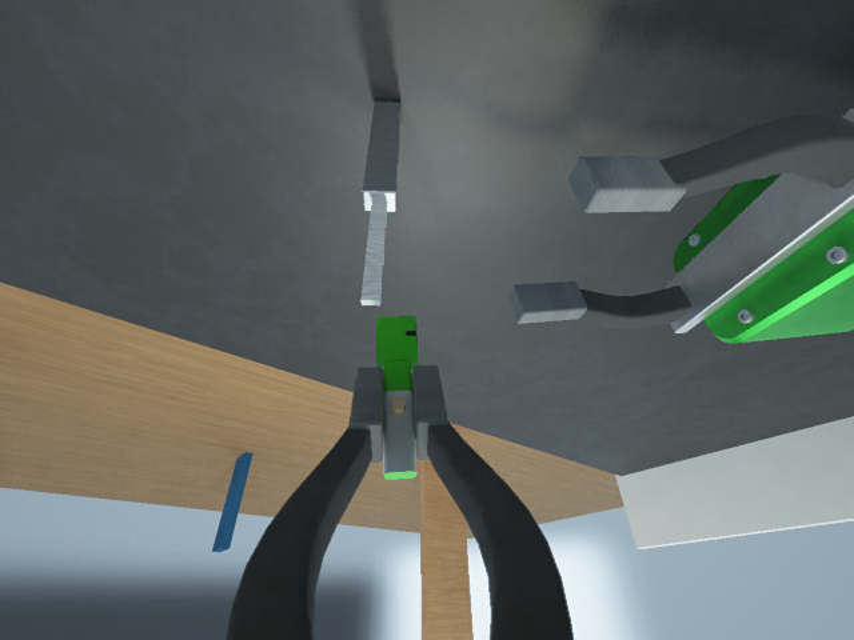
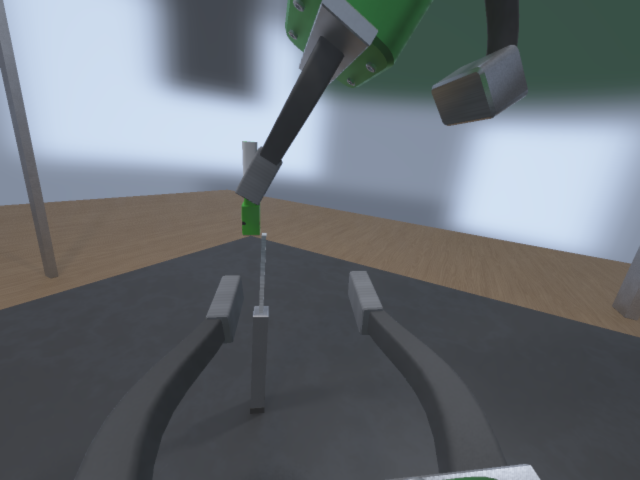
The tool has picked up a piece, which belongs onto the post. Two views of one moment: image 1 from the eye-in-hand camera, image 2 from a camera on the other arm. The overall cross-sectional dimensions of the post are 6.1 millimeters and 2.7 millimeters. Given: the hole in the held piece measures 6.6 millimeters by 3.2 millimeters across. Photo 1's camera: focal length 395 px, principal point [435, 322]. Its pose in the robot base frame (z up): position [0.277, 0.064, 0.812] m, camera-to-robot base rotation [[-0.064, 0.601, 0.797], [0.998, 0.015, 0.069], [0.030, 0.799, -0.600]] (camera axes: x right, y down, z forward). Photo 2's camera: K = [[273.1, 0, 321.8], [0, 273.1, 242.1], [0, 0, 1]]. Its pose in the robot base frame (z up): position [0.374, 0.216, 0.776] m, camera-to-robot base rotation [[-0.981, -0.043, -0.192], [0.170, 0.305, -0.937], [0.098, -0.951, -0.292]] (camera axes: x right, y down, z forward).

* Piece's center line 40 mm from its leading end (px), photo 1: [399, 442]
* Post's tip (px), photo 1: [370, 302]
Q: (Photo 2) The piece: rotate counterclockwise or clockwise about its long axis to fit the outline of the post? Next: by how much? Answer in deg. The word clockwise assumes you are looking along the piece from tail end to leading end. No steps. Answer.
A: 0 deg
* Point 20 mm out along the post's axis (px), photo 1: [366, 355]
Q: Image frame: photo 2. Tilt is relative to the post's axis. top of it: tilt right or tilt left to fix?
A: right
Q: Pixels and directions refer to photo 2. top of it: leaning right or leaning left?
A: left
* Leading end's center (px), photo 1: [396, 324]
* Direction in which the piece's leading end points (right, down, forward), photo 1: [-0.08, -0.82, 0.56]
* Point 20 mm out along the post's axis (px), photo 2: [265, 201]
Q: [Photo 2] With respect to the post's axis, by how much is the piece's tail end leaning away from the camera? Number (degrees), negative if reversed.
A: -3
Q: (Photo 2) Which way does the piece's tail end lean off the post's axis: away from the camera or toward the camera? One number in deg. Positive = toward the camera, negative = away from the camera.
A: 3
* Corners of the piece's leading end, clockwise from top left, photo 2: [244, 228], [260, 228], [259, 235], [242, 235]
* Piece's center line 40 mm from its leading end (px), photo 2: [250, 159]
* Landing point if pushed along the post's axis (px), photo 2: [251, 237]
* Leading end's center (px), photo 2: [251, 231]
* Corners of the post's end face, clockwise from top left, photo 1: [360, 300], [380, 300], [380, 305], [361, 305]
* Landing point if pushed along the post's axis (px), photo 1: [396, 316]
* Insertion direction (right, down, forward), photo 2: [-0.10, 0.95, 0.29]
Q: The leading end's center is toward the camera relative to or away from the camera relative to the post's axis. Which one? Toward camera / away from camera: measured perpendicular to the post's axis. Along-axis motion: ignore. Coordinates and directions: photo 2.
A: Toward
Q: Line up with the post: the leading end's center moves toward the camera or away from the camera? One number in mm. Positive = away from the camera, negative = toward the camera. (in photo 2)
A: 8
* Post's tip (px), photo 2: [264, 234]
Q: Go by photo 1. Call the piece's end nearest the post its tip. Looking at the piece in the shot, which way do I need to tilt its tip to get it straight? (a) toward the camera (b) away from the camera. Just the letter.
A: b
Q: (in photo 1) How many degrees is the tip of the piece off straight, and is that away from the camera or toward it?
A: 2°, toward the camera
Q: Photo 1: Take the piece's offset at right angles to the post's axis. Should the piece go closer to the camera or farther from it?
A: Closer
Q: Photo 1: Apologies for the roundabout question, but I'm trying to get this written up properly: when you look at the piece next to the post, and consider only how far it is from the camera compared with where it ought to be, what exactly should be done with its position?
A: Move it closer to the camera
